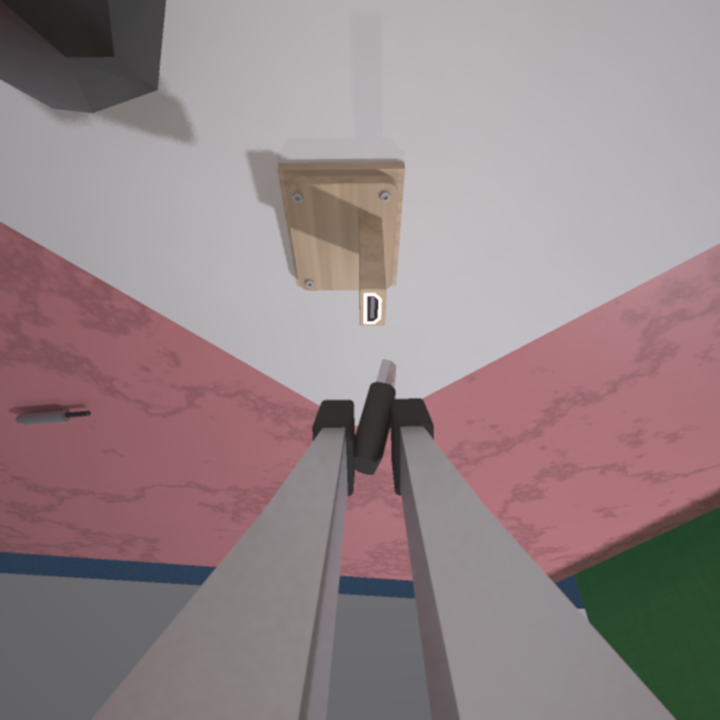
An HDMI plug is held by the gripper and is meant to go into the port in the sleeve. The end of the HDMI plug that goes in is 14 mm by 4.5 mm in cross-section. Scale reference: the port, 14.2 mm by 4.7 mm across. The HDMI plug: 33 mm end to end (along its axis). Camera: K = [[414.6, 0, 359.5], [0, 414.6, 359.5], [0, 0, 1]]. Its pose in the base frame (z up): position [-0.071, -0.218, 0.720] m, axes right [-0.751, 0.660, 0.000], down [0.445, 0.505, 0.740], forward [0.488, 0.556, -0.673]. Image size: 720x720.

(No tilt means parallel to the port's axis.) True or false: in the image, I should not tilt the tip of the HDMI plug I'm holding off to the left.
False
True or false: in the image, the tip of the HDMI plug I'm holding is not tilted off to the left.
True
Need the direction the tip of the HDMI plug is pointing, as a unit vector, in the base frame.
[-0.27, 0.08, -0.96]
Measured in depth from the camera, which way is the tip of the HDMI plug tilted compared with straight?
Toward the camera
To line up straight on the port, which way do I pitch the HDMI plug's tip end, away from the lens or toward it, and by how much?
Away from the lens, 1.5°
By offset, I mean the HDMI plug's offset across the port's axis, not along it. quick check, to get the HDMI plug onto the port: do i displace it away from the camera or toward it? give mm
away from the camera, 4.6 mm
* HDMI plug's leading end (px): [389, 372]
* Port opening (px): [372, 309]
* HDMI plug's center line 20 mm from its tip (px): [374, 426]
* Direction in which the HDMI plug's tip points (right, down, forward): [0.26, -0.79, 0.56]
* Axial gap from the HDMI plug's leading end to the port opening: 33.8 mm
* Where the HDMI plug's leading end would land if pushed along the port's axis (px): [385, 299]
